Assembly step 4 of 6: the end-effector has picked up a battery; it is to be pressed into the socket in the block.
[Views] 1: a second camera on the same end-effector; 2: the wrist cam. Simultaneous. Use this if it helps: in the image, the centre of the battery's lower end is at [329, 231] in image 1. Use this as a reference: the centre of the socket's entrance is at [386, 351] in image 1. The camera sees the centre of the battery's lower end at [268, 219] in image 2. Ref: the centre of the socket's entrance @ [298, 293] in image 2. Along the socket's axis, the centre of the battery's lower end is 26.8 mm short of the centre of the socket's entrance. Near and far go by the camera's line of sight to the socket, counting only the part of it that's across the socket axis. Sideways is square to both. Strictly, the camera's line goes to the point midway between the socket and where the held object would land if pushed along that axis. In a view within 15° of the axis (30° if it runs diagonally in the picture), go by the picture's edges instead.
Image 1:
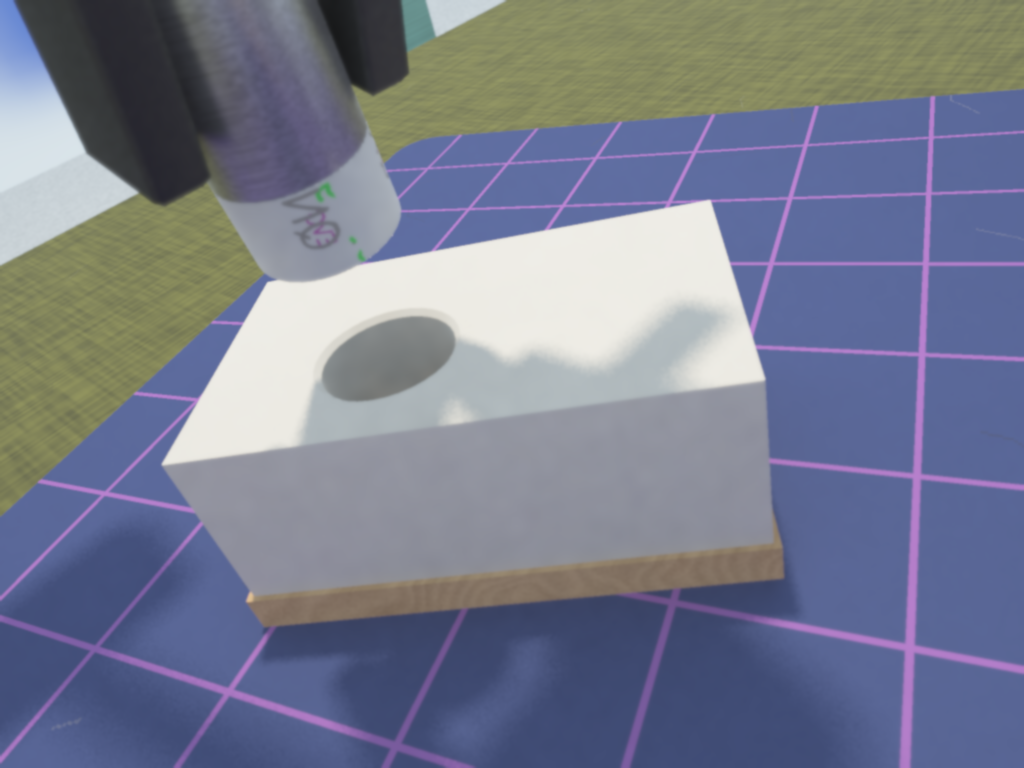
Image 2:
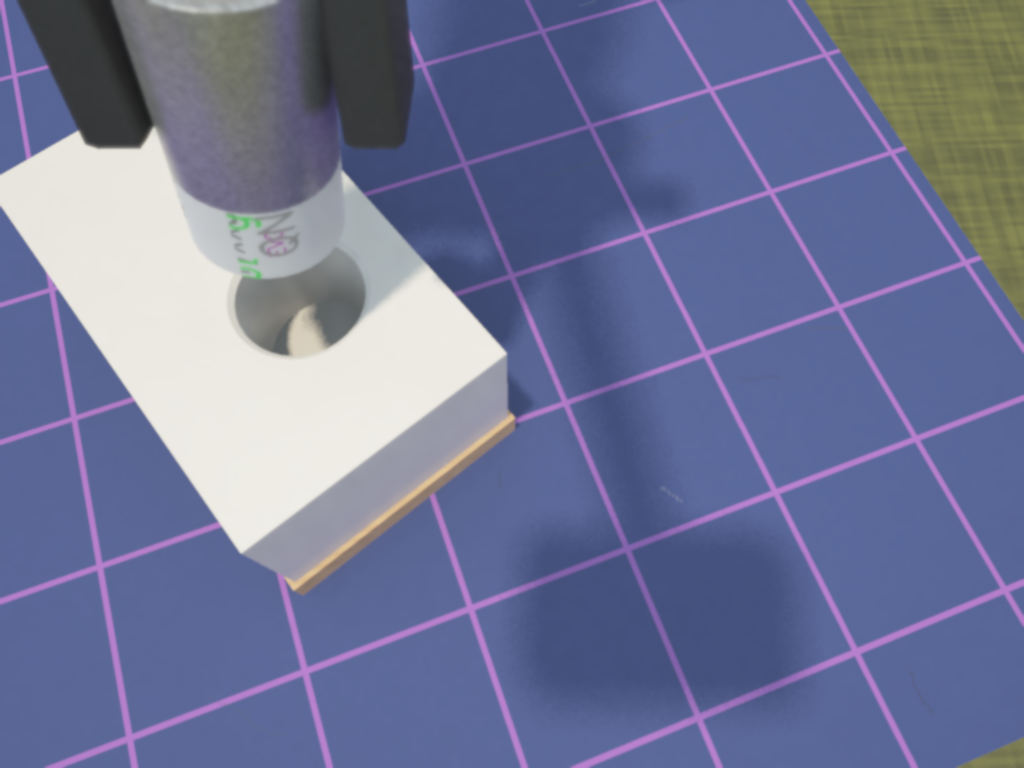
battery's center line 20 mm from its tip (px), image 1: [276, 128]
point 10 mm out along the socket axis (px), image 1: [368, 308]
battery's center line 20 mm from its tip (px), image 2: [251, 131]
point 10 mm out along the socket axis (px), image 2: [285, 268]
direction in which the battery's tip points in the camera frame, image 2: [-0.14, 0.48, 0.86]
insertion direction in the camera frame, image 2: [0.00, 0.37, 0.93]
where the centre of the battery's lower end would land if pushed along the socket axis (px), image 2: [306, 293]
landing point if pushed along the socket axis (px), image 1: [381, 355]
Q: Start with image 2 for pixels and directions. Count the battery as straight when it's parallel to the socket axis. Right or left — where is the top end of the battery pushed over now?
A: It is pushed over to the right.
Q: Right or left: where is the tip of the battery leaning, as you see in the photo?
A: left
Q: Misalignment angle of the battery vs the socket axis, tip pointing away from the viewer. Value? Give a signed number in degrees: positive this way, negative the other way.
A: -2.7
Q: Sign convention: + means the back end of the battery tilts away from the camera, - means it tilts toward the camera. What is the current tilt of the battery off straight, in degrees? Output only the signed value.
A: +2.7
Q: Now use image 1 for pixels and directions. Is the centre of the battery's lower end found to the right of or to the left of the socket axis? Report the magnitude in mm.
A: left, 1.2 mm
